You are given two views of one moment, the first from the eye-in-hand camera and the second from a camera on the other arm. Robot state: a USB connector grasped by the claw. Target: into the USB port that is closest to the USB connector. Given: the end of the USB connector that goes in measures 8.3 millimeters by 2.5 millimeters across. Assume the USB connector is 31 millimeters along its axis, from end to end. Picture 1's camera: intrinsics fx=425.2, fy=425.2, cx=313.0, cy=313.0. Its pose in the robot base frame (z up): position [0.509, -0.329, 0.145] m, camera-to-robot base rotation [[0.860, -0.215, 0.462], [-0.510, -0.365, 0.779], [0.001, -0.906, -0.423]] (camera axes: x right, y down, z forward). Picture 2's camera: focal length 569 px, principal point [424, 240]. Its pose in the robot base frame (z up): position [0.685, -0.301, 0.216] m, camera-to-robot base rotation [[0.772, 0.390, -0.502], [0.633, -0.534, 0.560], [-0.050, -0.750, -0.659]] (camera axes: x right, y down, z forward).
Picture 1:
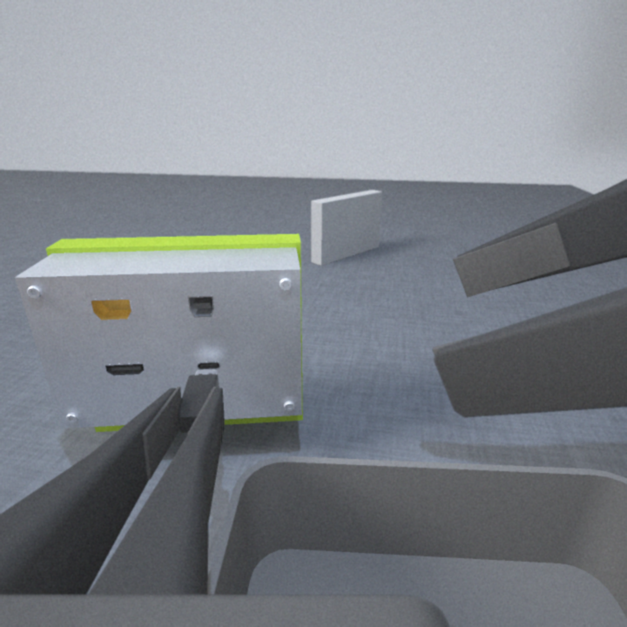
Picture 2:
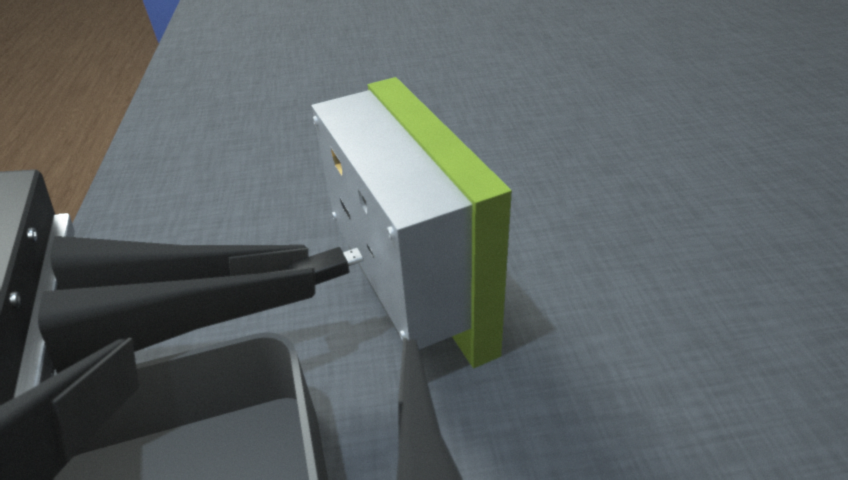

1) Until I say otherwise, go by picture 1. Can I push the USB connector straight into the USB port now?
Yes. It's lined up and straight, so guide it straight in.

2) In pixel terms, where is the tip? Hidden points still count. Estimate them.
[206, 372]

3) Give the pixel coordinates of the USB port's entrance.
[208, 365]

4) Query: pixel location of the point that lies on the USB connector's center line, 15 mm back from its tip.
[201, 394]

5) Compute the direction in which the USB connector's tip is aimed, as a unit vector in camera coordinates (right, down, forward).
[-0.09, -0.42, 0.90]

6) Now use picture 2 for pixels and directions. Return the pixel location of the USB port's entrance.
[370, 251]

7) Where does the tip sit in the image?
[360, 254]

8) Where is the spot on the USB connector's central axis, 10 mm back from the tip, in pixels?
[338, 261]

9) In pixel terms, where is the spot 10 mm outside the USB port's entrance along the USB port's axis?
[348, 258]

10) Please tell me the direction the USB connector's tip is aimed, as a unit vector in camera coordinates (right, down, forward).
[0.90, -0.31, 0.29]

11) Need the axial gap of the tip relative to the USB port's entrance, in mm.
4.5

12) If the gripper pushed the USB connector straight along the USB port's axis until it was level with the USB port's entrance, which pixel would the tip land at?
[370, 250]

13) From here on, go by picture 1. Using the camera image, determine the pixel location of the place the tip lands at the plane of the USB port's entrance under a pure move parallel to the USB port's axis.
[208, 365]
